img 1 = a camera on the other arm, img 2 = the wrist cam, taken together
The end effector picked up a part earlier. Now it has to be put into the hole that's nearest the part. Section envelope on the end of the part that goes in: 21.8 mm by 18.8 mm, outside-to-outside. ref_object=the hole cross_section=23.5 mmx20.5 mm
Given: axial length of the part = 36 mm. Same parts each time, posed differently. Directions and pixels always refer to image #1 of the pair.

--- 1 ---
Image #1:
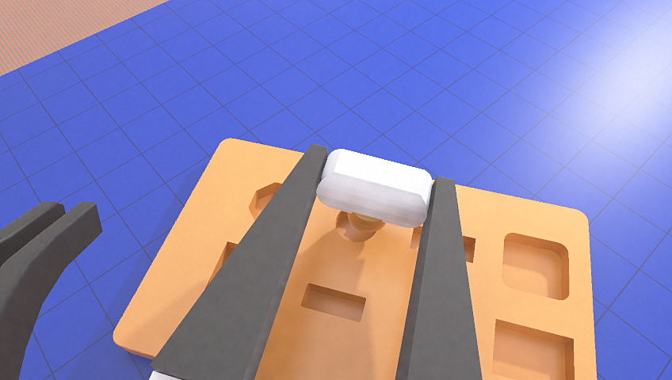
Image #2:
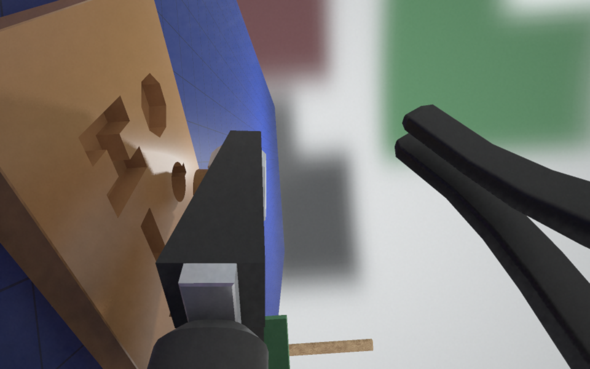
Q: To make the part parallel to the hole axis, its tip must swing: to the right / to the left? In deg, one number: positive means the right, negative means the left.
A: 6
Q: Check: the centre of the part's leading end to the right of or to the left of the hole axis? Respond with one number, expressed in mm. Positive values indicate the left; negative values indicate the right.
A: -4.8
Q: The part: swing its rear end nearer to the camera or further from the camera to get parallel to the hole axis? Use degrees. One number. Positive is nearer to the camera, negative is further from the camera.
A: -1
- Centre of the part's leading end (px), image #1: [367, 215]
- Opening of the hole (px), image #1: [356, 223]
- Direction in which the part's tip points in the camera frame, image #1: [-0.08, 0.54, 0.84]

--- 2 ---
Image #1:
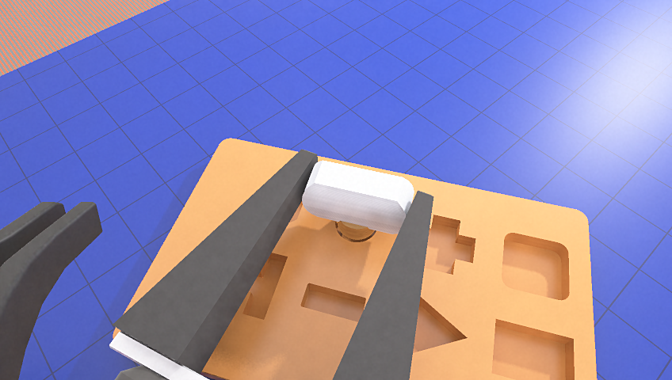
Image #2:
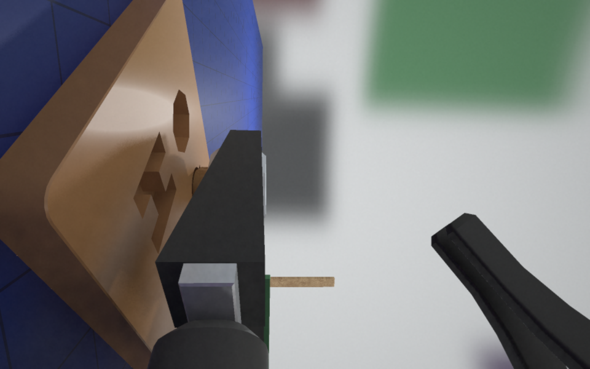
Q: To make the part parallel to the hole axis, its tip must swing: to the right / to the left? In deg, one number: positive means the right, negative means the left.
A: 0
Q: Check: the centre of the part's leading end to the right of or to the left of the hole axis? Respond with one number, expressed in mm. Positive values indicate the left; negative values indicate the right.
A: -0.2
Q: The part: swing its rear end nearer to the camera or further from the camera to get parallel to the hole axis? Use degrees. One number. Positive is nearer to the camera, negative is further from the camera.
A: 0
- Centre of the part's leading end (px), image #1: [357, 223]
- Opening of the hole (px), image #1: [356, 223]
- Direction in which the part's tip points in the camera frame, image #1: [0.02, 0.56, 0.83]

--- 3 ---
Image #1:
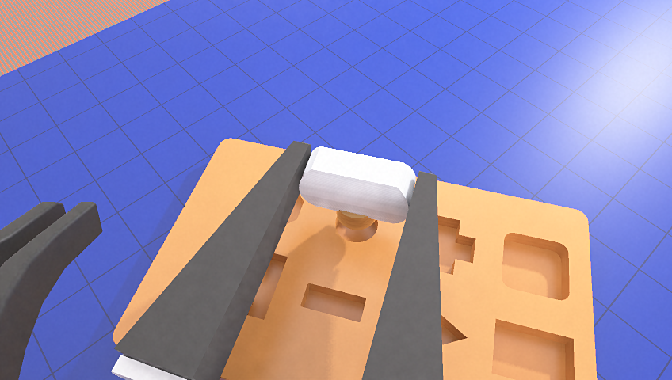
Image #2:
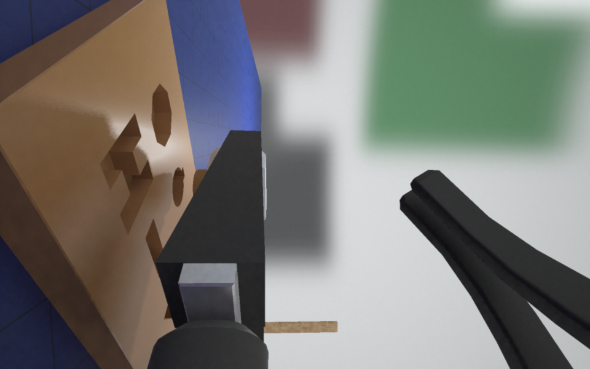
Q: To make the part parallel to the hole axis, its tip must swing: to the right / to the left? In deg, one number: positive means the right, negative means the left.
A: 0
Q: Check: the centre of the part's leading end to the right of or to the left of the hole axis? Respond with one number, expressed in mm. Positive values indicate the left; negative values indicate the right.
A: 0.0
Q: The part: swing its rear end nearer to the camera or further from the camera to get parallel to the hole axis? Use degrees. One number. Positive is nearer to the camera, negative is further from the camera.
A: 0
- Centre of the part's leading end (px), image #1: [356, 213]
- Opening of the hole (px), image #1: [356, 223]
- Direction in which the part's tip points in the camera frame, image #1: [0.03, 0.56, 0.83]
